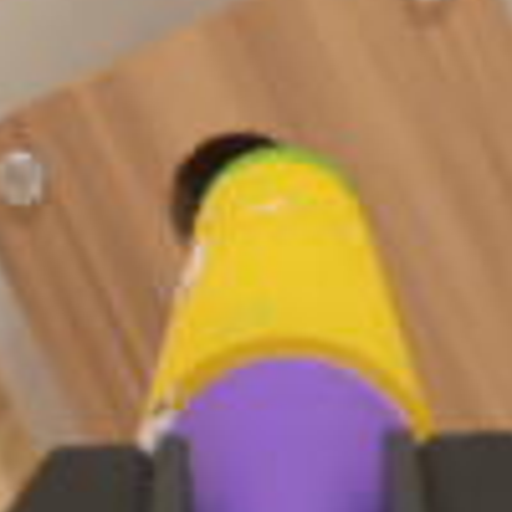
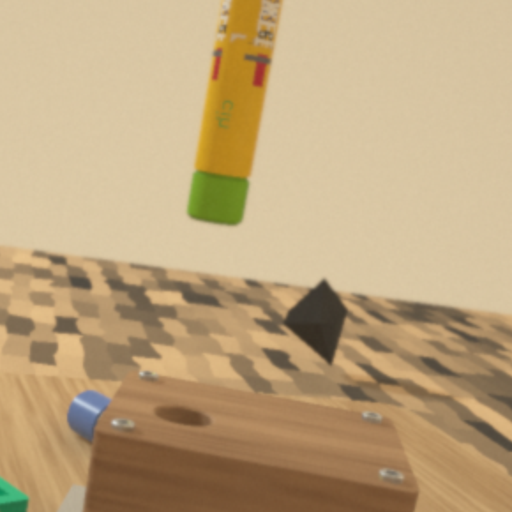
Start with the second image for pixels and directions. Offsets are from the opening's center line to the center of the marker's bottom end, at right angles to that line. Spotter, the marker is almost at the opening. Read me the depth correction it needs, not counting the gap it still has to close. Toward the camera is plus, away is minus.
+5 mm
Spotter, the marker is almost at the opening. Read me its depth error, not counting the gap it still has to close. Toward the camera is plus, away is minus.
-5 mm
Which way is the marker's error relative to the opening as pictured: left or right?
Left
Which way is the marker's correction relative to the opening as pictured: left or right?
Right
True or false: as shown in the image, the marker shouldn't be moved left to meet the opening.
True
